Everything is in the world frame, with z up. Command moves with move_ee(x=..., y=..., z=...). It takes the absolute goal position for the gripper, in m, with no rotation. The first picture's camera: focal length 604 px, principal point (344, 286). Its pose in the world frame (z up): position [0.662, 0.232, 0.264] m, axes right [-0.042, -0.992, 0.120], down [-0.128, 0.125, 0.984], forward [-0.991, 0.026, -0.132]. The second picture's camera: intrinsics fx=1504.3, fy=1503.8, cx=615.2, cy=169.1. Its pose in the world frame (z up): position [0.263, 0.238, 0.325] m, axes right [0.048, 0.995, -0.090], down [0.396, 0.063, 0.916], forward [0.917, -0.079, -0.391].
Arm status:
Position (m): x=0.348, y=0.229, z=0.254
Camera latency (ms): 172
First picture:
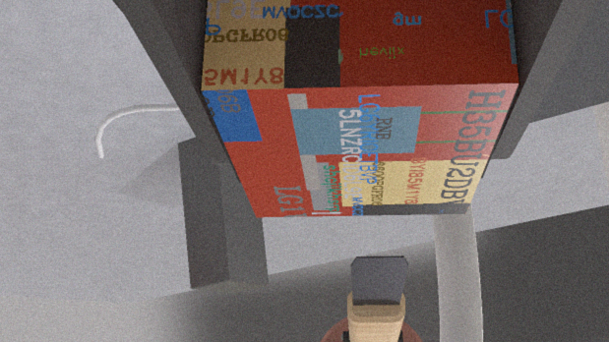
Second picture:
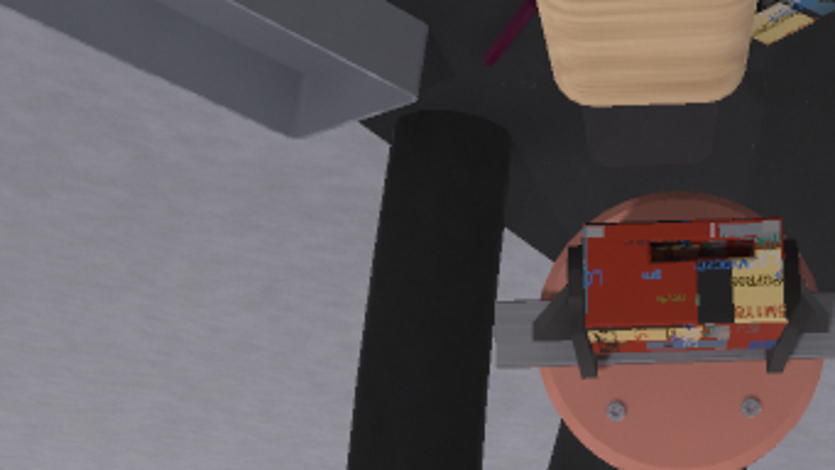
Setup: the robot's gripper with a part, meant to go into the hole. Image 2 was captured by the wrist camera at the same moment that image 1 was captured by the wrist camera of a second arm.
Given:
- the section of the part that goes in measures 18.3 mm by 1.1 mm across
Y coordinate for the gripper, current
0.229 m
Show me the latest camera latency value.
172 ms
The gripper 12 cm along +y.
move_ee(x=0.348, y=0.349, z=0.254)
